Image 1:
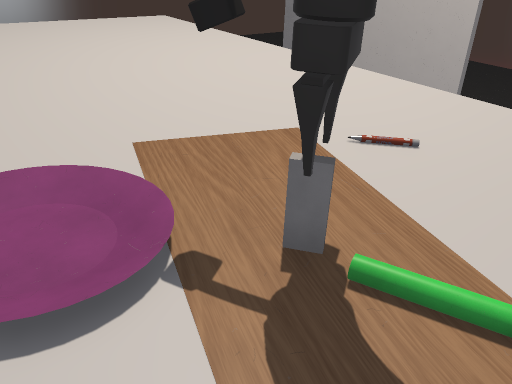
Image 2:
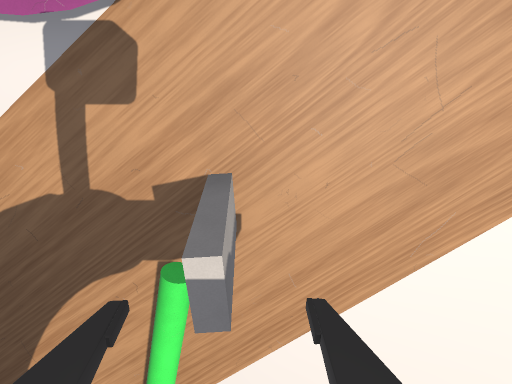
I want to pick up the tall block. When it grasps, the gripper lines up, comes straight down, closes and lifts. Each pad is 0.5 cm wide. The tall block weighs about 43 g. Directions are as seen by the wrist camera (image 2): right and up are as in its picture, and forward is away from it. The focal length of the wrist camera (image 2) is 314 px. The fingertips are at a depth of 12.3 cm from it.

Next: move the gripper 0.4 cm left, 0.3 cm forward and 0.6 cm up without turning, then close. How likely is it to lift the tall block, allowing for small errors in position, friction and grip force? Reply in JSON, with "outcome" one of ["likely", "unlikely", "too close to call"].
{"outcome": "likely"}
